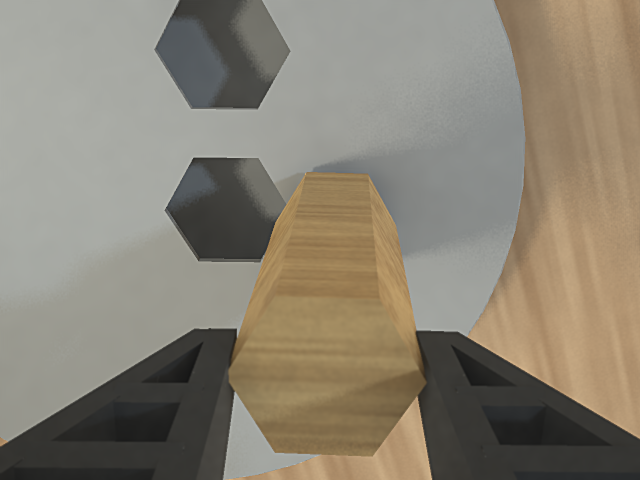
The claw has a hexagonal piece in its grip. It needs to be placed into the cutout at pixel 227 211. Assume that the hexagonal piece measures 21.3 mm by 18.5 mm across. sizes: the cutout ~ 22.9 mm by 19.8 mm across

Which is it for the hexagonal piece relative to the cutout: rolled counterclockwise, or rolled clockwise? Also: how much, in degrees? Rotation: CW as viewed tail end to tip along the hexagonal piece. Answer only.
0°

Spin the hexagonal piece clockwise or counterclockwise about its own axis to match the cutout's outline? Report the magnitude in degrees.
0°

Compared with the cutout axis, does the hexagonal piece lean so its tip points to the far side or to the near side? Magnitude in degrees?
2° to the far side

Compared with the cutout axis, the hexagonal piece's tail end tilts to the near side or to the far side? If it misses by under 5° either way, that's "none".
none
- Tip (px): [335, 223]
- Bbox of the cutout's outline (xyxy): [168, 157, 287, 262]
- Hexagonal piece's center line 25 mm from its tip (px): [332, 272]
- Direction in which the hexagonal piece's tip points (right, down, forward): [0.04, -0.31, 0.95]
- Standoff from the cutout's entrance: 3.0 mm
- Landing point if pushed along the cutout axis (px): [335, 218]
